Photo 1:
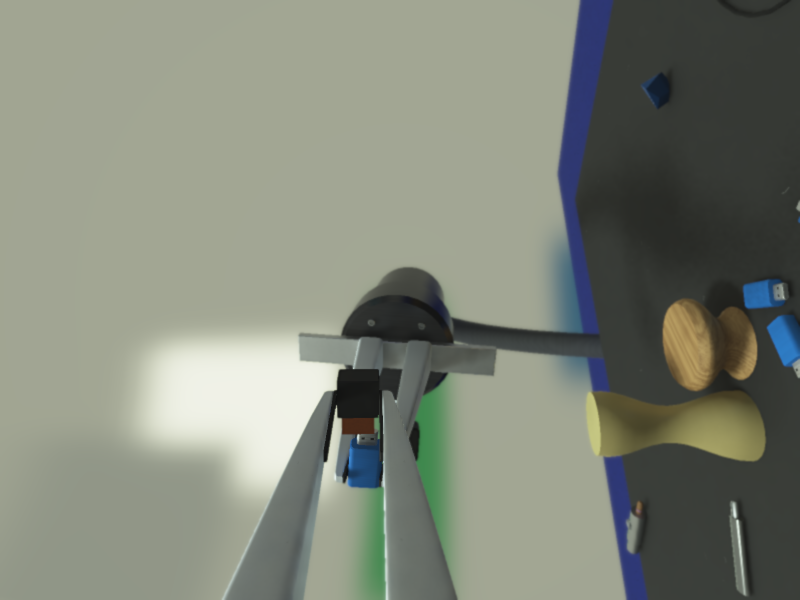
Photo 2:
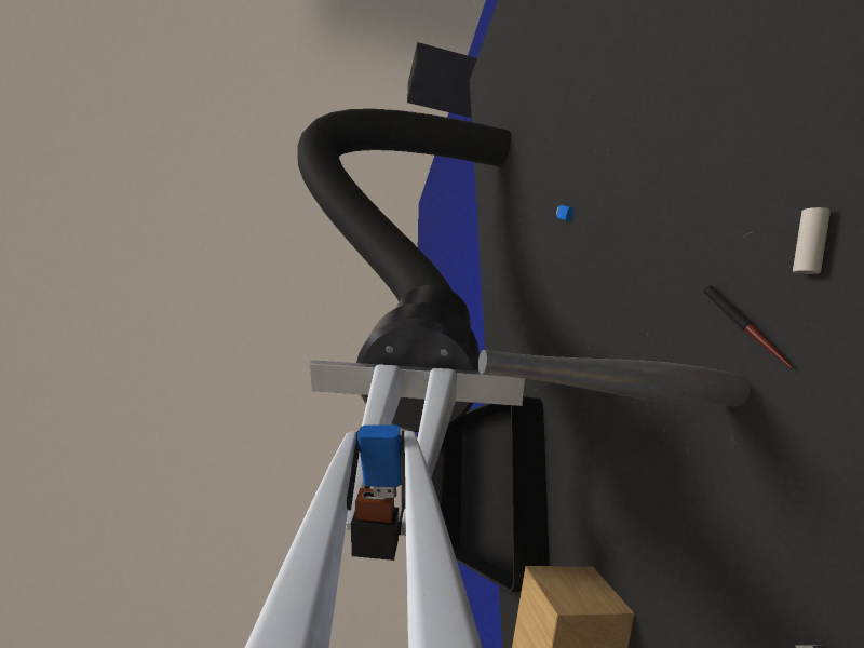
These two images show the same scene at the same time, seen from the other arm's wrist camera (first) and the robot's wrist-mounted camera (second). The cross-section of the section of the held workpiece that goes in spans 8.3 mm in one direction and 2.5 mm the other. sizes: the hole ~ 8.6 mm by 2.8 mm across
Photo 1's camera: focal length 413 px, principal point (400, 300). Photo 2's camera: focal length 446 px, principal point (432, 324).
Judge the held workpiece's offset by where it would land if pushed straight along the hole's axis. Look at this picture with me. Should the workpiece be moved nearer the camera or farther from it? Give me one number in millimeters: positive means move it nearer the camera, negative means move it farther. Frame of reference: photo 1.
+1 mm

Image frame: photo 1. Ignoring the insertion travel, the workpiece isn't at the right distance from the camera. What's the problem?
It's too far from the camera.

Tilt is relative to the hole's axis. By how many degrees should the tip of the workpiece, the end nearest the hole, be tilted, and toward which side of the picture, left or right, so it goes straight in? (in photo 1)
3° to the left

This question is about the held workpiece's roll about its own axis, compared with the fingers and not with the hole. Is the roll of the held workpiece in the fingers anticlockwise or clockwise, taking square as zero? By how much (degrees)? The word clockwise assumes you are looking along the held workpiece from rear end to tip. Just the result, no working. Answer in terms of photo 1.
8 degrees clockwise

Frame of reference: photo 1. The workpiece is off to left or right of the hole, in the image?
Right

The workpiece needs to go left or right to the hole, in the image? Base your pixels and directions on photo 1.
Left

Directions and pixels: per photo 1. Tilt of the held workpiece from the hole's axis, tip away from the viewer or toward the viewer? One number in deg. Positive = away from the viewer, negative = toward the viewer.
-5

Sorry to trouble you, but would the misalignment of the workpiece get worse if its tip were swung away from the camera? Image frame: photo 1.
No

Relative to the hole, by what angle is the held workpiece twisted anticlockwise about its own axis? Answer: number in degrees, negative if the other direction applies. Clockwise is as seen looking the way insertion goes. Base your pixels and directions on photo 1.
1
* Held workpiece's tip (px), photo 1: (368, 430)
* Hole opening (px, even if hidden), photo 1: (358, 428)
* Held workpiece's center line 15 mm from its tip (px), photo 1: (365, 458)
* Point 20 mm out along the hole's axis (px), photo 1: (358, 470)
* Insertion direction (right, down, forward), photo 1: [0.03, -0.95, -0.31]
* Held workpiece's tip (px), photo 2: (385, 495)
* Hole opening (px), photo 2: (375, 495)
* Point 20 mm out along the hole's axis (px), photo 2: (374, 447)
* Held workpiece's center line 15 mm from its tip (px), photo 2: (382, 462)
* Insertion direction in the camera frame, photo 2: [-0.03, 0.95, 0.31]
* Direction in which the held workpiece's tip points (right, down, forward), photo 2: [0.04, 0.92, 0.40]
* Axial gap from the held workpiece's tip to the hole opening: 1 mm
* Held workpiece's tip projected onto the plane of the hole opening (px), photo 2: (385, 498)
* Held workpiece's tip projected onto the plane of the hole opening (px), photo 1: (368, 427)

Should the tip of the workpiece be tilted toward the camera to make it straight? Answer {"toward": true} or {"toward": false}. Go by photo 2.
{"toward": true}

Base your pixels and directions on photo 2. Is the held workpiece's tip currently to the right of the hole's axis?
Yes

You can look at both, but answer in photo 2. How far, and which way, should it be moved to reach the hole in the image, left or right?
4 mm left

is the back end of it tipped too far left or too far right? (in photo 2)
left
